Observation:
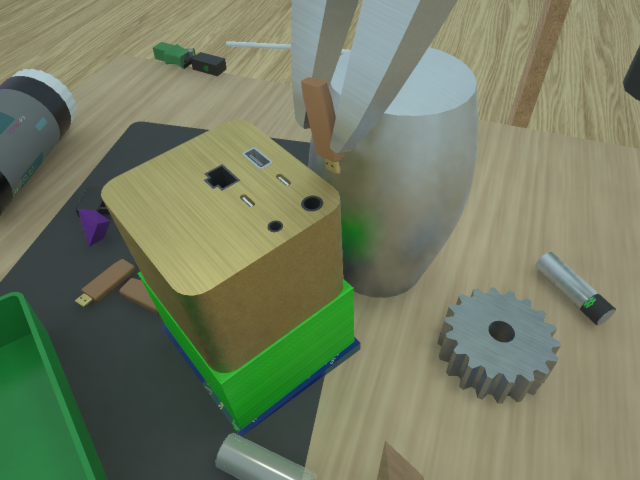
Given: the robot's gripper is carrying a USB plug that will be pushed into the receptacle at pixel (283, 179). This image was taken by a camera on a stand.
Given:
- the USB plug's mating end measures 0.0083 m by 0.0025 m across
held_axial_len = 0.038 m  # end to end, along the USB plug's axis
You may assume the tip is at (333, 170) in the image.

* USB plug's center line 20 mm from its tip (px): (323, 126)
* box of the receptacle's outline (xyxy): [275, 173, 291, 185]
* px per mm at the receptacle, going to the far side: 1.6
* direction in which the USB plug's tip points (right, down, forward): [0.21, 0.77, 0.60]
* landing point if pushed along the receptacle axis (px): (333, 172)
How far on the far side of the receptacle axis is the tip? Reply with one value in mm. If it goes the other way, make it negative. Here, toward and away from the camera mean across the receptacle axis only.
1.4
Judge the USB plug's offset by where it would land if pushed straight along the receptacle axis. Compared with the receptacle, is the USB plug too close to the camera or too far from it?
Too far
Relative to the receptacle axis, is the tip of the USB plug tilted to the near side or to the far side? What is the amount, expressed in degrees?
12° to the near side
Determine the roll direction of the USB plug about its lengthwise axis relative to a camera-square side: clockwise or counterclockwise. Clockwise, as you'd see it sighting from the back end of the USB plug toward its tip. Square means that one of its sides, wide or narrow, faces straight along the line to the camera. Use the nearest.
counterclockwise
